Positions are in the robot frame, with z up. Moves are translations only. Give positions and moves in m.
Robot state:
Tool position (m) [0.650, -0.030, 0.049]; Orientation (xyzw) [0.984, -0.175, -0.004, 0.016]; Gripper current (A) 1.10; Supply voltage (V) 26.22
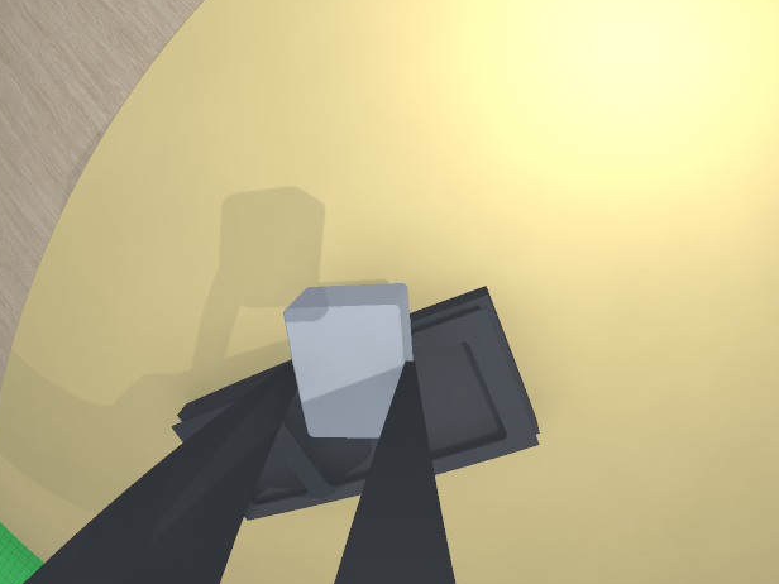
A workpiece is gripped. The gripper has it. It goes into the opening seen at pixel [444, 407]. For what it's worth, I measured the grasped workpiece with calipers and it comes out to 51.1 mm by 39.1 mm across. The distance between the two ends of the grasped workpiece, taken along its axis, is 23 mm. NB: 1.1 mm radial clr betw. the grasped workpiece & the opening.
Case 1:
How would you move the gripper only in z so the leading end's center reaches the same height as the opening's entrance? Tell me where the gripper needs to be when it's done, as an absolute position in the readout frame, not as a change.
[0.650, -0.030, 0.040]
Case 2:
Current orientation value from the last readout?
[0.984, -0.175, -0.004, 0.016]
